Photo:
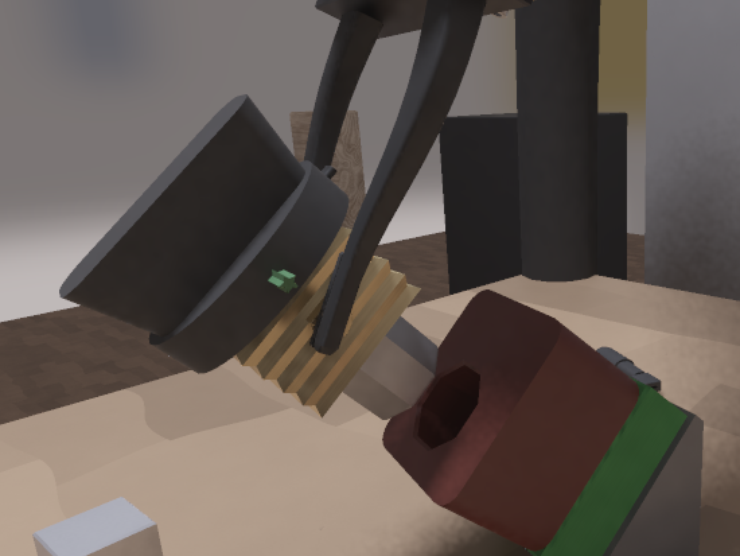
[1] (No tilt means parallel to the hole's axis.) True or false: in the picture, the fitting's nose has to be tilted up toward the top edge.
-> True
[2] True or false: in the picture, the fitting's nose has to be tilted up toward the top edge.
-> True
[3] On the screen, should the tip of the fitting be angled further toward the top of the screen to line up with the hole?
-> Yes
